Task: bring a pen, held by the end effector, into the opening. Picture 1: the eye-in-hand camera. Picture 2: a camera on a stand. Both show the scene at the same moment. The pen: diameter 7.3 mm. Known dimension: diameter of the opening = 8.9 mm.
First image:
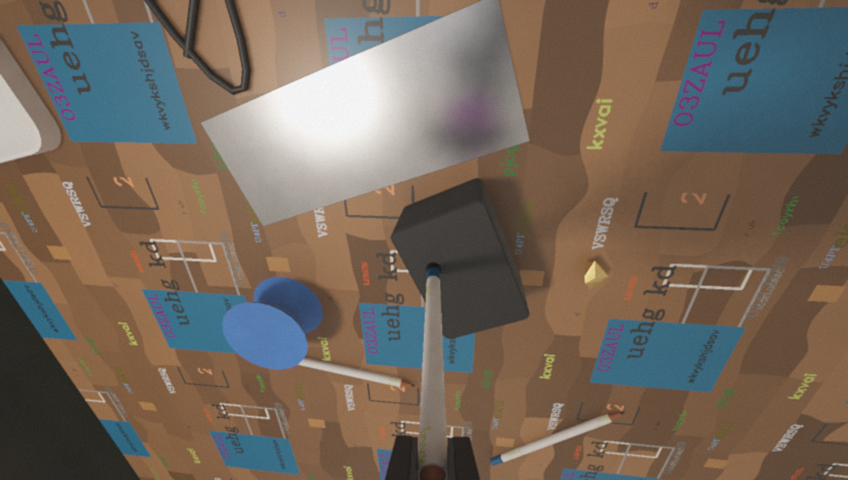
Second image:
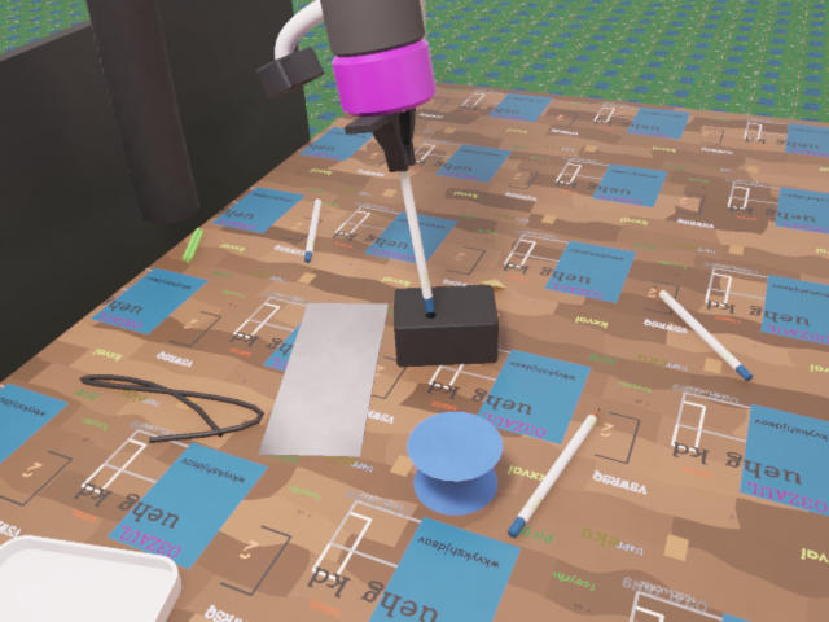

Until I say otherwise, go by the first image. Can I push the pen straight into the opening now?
Not yet. Tilt the pen's tail end 4 degrees left and 11 degrees away from the camera, pivoting on its leading end. Then slide it straight in.
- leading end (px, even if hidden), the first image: (433, 272)
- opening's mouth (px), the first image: (433, 269)
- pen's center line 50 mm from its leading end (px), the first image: (433, 313)
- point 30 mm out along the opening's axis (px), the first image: (428, 299)
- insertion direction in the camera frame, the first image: [0.11, -0.46, 0.88]
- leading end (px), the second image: (430, 311)
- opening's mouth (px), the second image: (430, 315)
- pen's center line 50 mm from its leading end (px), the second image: (420, 256)
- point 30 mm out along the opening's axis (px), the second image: (429, 285)
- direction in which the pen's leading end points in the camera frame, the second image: [0.18, 0.88, 0.44]
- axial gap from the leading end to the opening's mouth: 3.6 mm
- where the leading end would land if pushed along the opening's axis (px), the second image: (430, 315)
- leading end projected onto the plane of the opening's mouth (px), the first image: (433, 269)
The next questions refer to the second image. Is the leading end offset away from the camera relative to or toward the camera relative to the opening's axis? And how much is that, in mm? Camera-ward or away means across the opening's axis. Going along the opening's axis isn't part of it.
0.0 mm
